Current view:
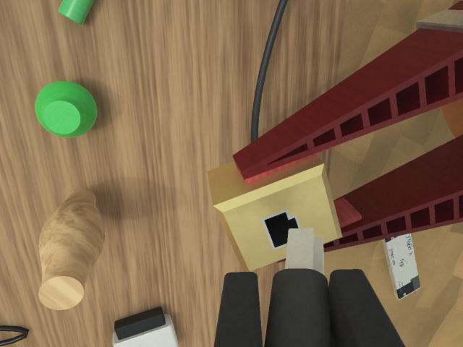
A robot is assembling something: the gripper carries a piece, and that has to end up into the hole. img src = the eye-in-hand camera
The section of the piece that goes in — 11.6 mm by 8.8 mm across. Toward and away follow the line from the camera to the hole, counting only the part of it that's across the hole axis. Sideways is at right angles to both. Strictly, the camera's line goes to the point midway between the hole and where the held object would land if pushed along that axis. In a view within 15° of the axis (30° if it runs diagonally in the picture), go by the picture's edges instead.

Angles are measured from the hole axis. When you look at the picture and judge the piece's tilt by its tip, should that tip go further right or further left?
The tip should go further left.

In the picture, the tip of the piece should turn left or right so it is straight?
left

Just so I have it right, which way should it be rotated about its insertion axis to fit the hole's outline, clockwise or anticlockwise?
Anticlockwise

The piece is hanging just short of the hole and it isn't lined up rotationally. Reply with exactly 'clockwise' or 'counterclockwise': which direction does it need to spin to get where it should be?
counterclockwise

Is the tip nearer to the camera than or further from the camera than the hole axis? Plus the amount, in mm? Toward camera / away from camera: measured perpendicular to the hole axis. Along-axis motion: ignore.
Nearer, 3.0 mm
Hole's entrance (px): (280, 230)
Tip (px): (303, 243)
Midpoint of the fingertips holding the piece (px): (292, 306)
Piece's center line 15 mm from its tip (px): (301, 286)
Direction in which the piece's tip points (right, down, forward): [0.19, -0.56, 0.81]
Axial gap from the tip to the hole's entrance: 12.6 mm
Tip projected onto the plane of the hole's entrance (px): (290, 217)
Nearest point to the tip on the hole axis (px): (291, 256)
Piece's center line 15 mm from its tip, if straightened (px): (322, 281)
